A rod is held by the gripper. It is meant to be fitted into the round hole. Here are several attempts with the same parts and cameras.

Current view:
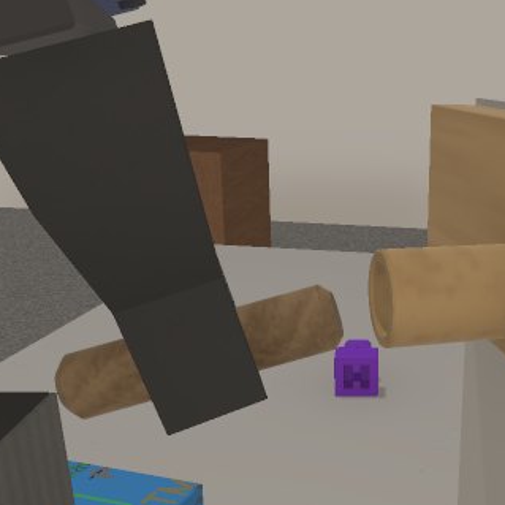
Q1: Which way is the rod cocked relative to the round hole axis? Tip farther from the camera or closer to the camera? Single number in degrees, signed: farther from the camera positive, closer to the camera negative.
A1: -17

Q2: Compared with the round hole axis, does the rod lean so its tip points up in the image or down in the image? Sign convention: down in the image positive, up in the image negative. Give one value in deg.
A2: -12
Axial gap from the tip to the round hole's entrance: 8.5 mm

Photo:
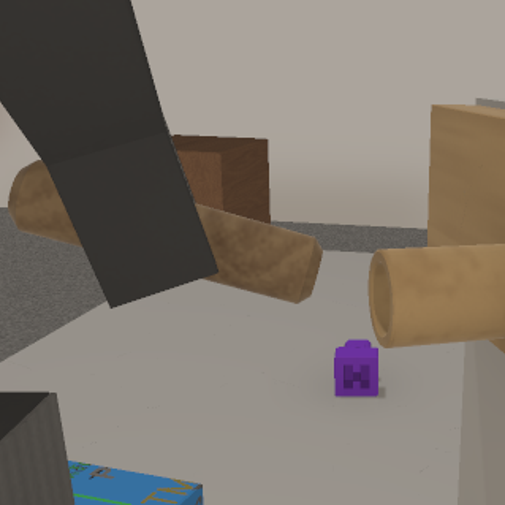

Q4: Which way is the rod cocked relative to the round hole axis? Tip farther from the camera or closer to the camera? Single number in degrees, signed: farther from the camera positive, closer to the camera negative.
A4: -7

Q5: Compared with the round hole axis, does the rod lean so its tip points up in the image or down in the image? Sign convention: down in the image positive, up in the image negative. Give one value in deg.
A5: 19
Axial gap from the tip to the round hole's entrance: 12.2 mm

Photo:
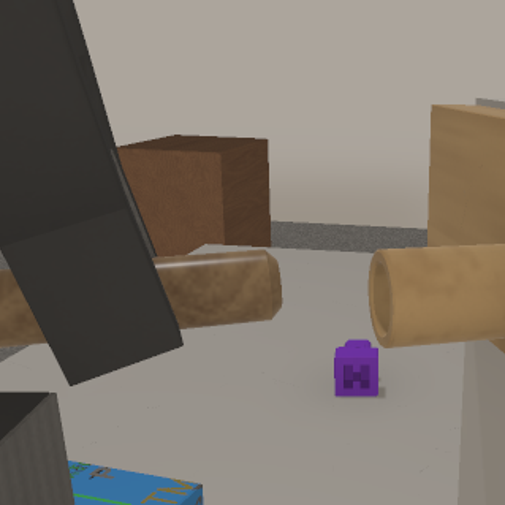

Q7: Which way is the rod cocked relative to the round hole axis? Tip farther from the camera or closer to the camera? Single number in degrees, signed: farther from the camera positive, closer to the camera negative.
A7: -2

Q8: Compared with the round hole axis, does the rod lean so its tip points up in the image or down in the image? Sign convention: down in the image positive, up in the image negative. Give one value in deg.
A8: -2
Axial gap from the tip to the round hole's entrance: 19.5 mm

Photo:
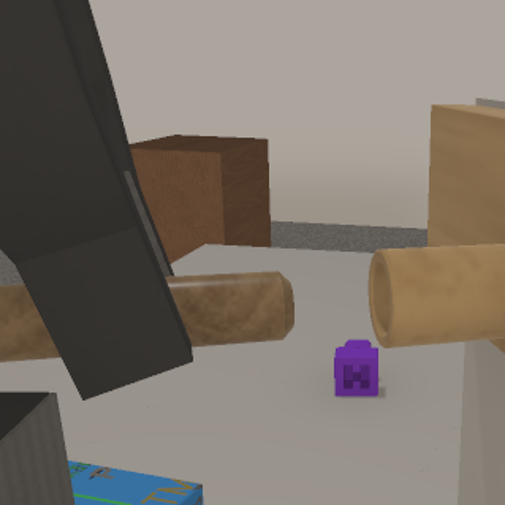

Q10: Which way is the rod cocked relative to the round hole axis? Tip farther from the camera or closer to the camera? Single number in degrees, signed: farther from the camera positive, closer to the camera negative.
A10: 0

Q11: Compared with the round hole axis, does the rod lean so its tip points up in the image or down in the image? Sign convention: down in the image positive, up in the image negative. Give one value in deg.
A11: 0
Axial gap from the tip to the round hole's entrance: 17.1 mm

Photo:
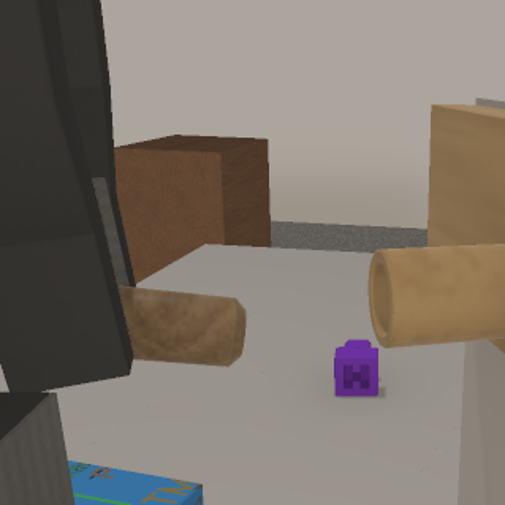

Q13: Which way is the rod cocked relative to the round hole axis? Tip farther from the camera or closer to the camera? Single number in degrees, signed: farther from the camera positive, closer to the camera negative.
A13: 0

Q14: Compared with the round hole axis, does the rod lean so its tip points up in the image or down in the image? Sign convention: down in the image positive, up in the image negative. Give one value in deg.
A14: 10
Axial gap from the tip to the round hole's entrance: 25.8 mm

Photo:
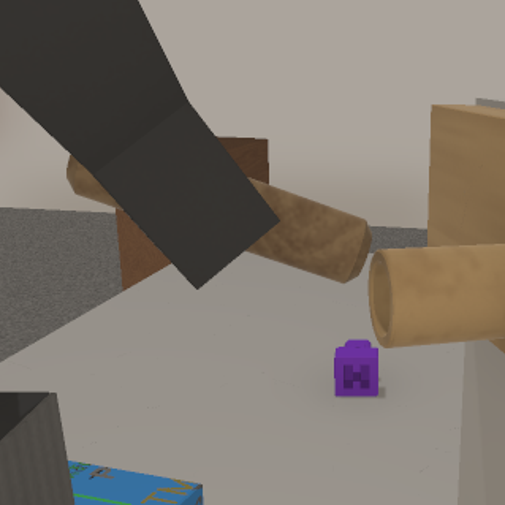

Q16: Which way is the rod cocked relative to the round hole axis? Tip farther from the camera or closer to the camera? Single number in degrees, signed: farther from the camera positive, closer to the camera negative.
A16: -4

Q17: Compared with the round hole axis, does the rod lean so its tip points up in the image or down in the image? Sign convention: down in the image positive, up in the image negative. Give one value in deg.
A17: 22
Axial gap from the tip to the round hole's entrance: 3.1 mm

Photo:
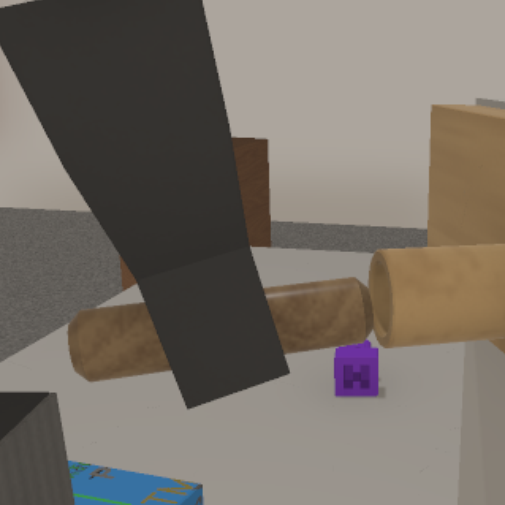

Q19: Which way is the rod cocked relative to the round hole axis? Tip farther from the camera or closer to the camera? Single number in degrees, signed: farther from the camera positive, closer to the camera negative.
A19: -3

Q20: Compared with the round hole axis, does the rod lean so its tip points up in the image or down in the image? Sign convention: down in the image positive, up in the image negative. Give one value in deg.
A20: -4
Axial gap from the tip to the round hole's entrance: 2.3 mm

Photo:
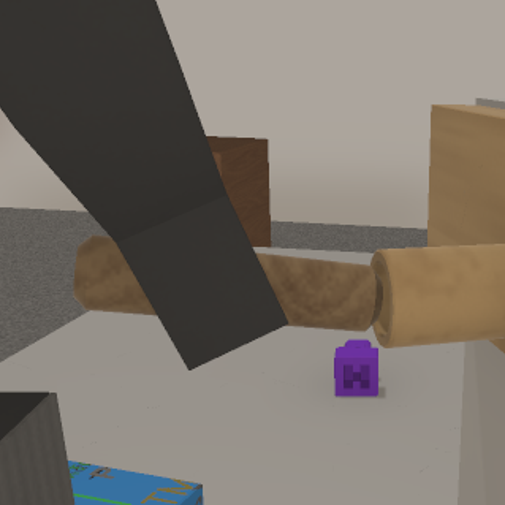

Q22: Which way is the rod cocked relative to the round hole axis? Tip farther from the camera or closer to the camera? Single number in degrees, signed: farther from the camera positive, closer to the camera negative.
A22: 2

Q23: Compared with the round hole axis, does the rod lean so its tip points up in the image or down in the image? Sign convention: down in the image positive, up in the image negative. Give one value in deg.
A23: 9
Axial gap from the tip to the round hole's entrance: 0.8 mm
